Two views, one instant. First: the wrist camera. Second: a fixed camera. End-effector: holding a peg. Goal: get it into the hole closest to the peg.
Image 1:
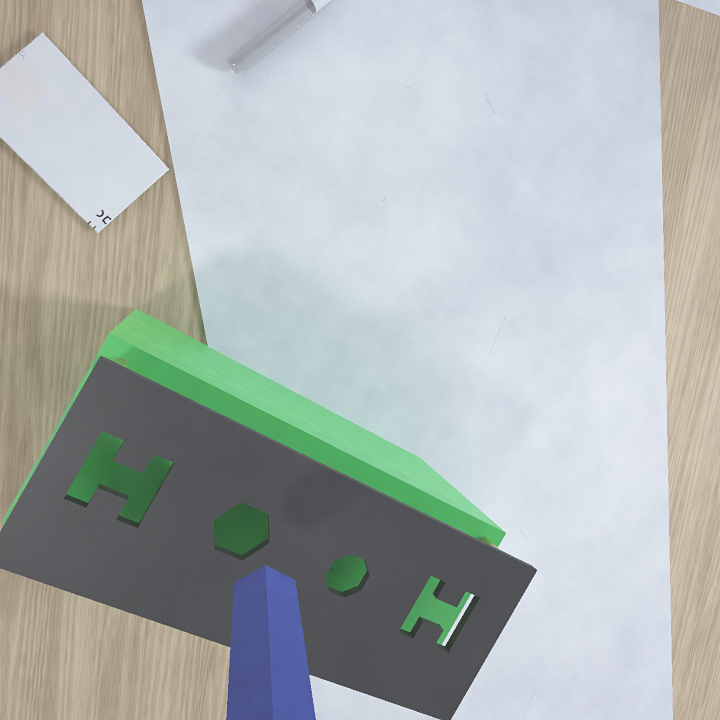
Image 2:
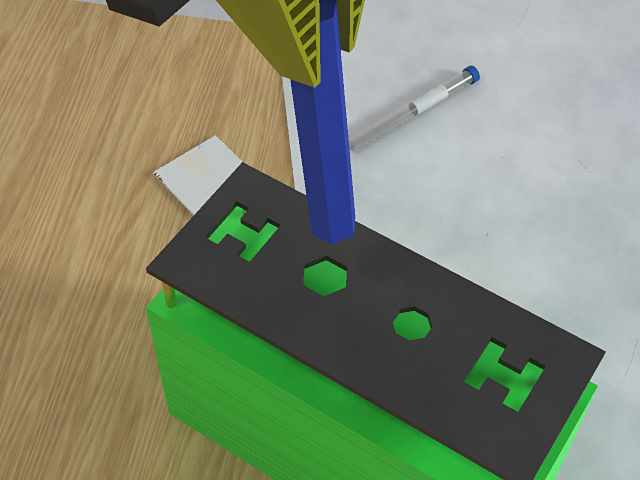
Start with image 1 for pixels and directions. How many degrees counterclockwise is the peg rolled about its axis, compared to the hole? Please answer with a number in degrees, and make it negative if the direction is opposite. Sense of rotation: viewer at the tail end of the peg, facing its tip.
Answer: -2.3
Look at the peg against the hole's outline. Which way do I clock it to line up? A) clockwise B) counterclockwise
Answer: B
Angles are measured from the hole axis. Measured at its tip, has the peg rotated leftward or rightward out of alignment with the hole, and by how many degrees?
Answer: Rightward, 5.0°
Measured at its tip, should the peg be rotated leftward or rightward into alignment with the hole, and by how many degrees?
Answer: Leftward, 5.0°
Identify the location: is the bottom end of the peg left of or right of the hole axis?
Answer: Right
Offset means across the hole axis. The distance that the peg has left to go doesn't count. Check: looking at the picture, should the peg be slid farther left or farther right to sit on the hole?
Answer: Farther left
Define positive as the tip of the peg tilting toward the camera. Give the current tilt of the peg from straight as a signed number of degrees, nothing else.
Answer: -3.6
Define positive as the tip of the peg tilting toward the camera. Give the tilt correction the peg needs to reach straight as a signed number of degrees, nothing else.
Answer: 3.6
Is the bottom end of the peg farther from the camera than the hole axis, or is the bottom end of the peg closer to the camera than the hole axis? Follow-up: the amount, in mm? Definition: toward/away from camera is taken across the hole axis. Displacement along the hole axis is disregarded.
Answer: Farther, 2.0 mm
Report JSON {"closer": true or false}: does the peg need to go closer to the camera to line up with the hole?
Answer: {"closer": true}
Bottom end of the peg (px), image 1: [264, 597]
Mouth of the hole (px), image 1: [242, 531]
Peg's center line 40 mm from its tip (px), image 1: [268, 702]
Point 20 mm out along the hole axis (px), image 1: [247, 562]
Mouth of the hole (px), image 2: [325, 275]
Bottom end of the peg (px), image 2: [333, 225]
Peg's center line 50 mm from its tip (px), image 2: [323, 134]
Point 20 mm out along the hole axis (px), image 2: [325, 247]
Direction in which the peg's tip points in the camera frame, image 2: [0.08, 0.63, 0.77]
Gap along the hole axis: 36.9 mm
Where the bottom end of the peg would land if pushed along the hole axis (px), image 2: [331, 279]
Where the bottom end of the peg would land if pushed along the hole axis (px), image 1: [251, 535]
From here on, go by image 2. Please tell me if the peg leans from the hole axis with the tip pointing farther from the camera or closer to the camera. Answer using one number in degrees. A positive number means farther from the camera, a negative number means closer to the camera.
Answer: -2.8
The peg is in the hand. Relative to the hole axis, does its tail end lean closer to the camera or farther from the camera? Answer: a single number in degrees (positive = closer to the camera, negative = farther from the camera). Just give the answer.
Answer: -2.8
